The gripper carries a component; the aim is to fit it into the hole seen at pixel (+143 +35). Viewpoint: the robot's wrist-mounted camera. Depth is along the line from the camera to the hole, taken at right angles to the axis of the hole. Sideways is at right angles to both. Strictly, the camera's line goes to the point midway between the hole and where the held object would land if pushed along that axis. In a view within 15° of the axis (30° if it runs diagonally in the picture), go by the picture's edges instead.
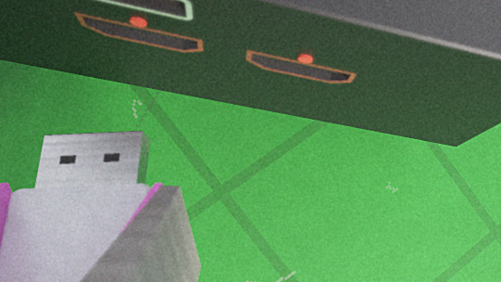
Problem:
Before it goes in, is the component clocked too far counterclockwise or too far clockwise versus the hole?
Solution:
counterclockwise

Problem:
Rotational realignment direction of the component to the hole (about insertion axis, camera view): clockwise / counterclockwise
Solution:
clockwise

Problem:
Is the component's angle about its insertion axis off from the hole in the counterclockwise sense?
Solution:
Yes.

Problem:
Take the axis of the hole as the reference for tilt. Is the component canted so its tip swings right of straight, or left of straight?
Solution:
Left

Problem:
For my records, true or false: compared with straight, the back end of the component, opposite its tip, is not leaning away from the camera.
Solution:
True

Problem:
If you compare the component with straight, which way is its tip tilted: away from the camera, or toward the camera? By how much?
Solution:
Away from the camera, 16 degrees

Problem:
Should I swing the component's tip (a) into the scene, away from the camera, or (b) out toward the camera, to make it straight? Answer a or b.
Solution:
b

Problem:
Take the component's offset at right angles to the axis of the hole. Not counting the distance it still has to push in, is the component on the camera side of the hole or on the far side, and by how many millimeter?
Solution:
On the far side, 8 mm.

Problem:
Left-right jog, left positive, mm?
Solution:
-3 mm
